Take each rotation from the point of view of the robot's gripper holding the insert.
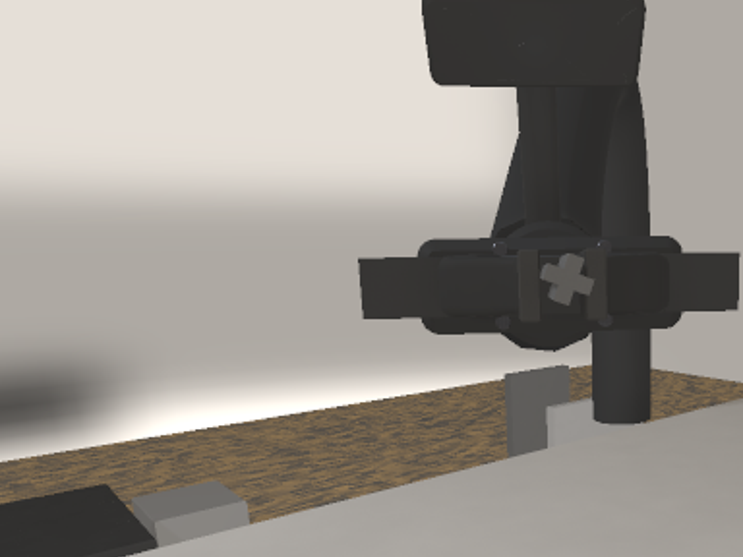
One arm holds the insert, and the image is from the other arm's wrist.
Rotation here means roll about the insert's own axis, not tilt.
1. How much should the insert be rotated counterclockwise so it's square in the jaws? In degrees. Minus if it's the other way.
-20

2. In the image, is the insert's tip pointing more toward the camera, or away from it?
Toward

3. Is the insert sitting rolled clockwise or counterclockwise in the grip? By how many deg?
Counterclockwise, 20 deg
